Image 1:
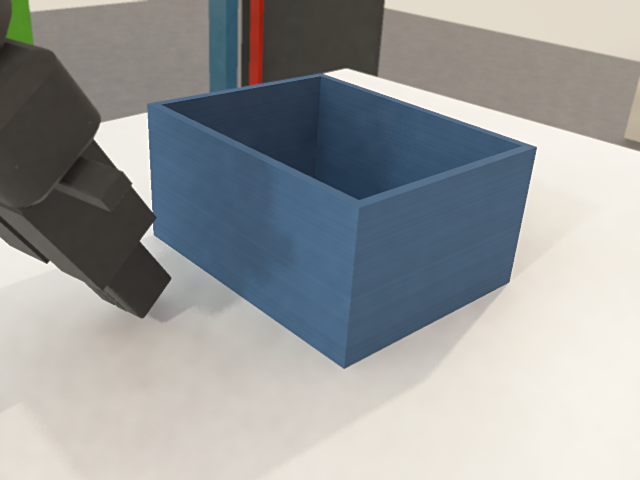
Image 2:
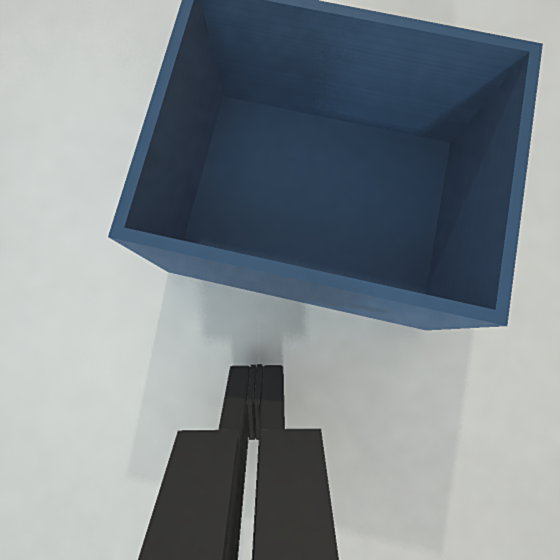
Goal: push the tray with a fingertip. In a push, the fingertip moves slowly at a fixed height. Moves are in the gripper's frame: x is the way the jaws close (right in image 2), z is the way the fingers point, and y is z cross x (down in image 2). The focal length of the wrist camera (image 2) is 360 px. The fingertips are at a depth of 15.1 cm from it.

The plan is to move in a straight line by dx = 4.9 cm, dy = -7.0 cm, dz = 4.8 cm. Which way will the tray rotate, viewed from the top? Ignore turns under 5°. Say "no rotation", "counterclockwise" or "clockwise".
counterclockwise
